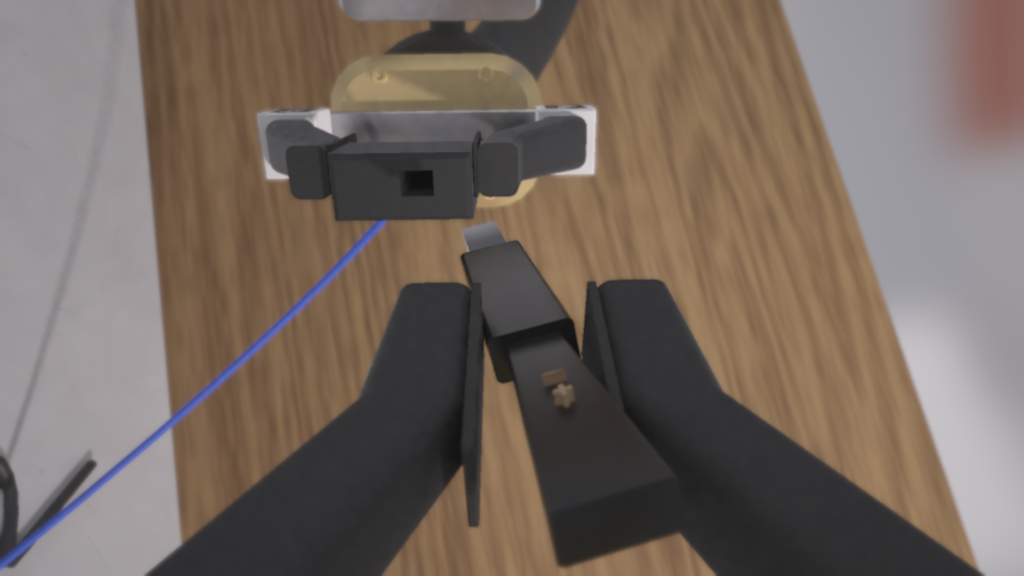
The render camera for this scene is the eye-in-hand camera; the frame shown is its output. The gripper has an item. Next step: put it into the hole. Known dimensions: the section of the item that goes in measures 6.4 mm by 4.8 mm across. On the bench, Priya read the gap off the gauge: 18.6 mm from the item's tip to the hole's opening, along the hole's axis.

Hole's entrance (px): [416, 183]
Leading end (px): [480, 236]
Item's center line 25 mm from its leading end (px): [500, 278]
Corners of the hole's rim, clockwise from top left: [399, 170], [432, 170], [434, 196], [400, 196]
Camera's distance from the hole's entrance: 13.6 cm
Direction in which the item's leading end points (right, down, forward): [-0.17, -0.34, 0.92]
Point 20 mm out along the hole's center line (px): [402, 203]
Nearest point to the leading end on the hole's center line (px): [403, 201]
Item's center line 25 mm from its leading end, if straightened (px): [474, 279]
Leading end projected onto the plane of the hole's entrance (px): [483, 214]
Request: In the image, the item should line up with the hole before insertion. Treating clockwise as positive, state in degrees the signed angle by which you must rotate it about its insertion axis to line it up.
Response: +11°
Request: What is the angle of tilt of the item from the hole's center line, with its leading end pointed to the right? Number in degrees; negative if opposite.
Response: -9
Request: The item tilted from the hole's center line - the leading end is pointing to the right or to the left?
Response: Left
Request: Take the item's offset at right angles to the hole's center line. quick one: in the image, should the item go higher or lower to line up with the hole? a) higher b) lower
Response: a
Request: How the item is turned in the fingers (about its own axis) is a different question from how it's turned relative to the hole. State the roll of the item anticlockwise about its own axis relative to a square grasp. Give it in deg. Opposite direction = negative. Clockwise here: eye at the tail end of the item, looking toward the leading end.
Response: 11
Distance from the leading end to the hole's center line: 16 mm
